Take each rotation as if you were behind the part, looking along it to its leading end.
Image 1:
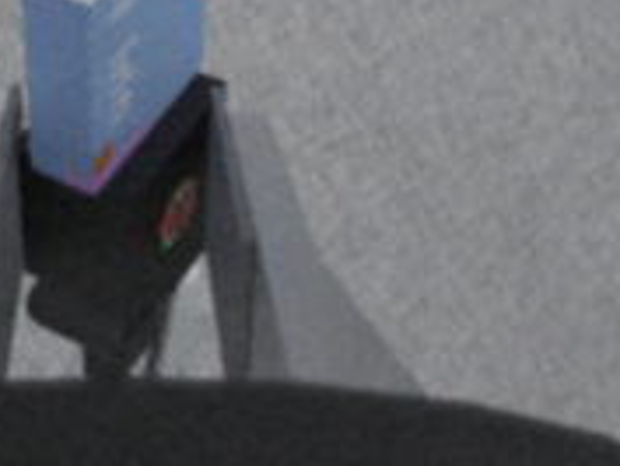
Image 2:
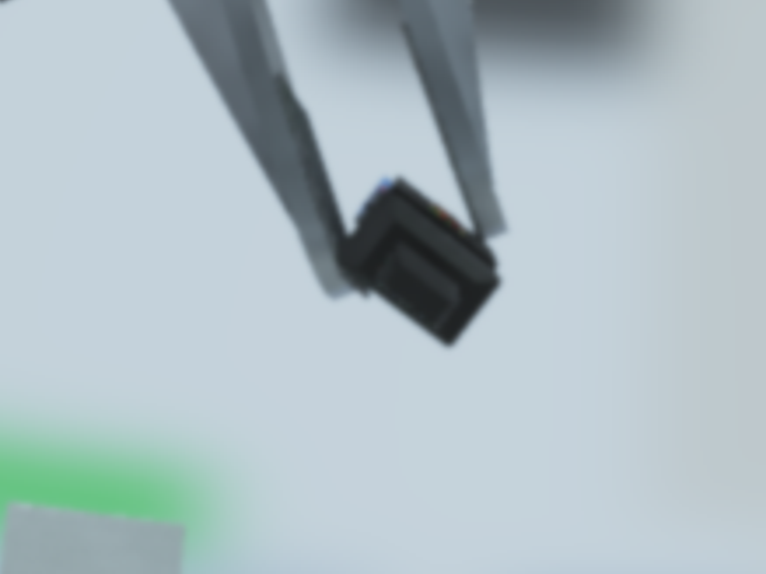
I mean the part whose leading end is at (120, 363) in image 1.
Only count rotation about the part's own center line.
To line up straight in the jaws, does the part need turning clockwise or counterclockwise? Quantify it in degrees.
Counterclockwise, 31.1 deg
